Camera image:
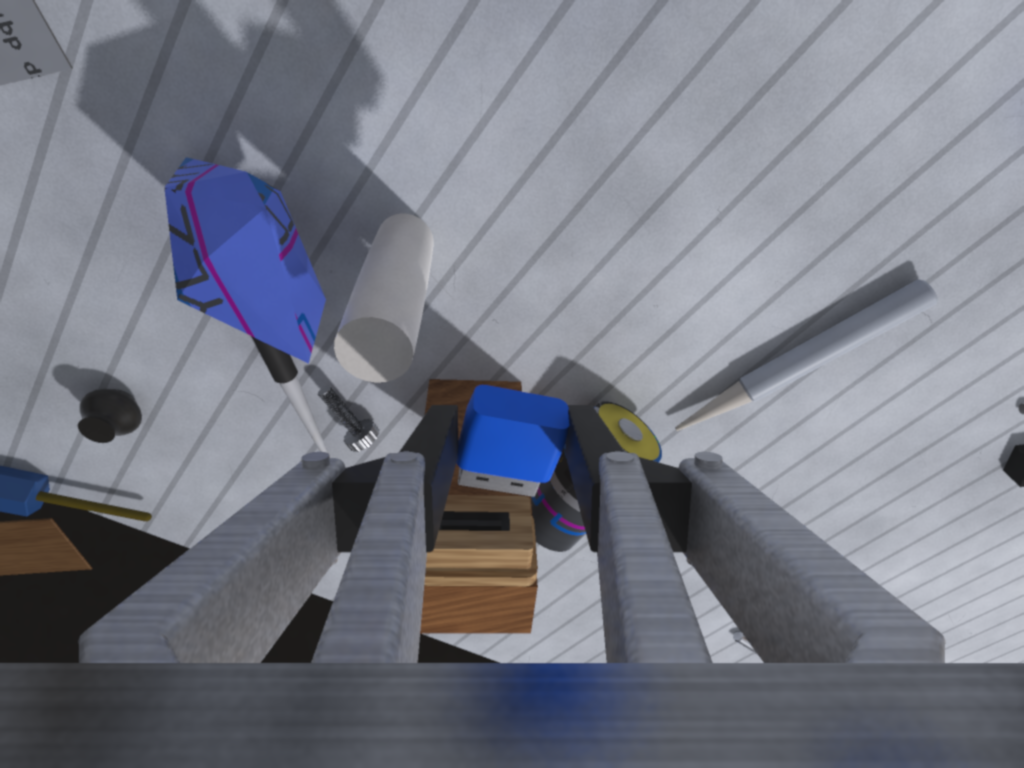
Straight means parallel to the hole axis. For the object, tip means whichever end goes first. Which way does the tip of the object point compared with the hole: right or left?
Left

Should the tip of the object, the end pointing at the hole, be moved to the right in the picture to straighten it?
Yes

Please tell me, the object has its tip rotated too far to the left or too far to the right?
Too far to the left.

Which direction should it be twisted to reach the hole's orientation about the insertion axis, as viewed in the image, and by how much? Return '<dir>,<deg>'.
counterclockwise,2

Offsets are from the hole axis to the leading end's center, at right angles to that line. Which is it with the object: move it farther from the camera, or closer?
Move it closer to the camera, 2 mm.

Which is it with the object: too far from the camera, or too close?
Too far from the camera, 2 mm.

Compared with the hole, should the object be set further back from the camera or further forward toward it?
Further forward

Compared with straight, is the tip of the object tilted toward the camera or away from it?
The tip is tilted 4° away from the camera.

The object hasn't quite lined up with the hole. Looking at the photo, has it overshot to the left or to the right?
It has overshot to the right.

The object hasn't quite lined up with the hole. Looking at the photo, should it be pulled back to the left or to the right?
It should be pulled back to the left.

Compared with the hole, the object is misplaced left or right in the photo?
Right
